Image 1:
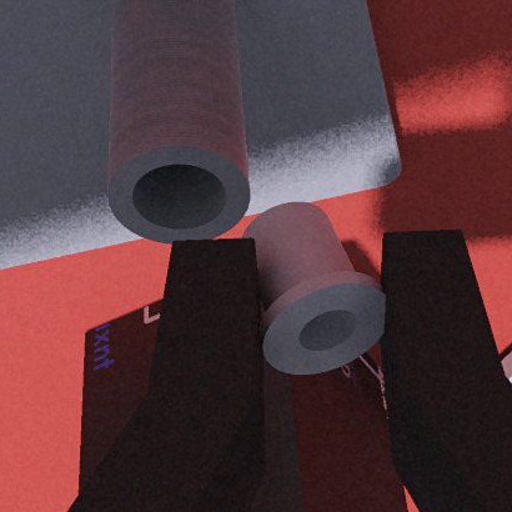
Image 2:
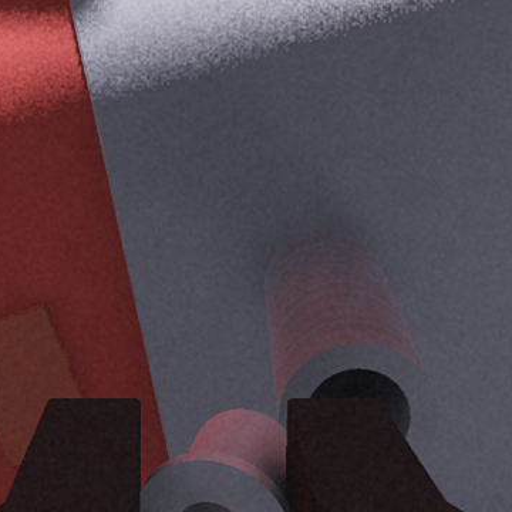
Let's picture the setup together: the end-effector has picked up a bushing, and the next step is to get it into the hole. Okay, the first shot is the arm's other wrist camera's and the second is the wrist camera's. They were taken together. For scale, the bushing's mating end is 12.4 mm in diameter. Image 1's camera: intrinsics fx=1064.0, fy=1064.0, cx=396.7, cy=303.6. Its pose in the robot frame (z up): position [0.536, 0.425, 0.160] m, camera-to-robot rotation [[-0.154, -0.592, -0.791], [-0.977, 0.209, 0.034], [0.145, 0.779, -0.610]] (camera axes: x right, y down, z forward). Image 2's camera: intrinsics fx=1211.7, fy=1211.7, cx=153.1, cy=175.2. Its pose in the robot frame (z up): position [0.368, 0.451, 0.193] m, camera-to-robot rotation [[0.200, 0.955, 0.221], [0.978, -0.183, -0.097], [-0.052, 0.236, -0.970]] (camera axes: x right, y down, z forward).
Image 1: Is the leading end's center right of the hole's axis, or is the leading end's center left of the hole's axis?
right
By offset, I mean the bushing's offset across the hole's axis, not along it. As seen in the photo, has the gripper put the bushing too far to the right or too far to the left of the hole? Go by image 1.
It has put it too far to the right.
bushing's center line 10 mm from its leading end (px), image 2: [226, 502]
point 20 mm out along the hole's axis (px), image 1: [183, 312]
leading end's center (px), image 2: [246, 459]
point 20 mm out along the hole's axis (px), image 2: [379, 499]
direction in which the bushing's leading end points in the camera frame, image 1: [-0.37, -0.73, 0.58]
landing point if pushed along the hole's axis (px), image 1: [279, 185]
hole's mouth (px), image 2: [357, 417]
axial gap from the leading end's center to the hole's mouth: 10 mm
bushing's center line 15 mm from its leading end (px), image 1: [323, 319]
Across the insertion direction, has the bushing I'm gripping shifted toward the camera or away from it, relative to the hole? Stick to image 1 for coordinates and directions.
It has shifted toward the camera.
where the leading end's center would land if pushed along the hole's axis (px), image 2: [244, 422]
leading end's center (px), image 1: [285, 236]
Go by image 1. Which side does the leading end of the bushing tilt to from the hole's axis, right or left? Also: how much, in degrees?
left, 13°
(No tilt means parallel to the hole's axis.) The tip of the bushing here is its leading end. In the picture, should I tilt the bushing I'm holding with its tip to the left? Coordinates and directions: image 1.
No
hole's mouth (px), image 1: [179, 197]
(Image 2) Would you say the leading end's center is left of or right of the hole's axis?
left
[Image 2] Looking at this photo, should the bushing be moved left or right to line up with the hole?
It should be moved right.
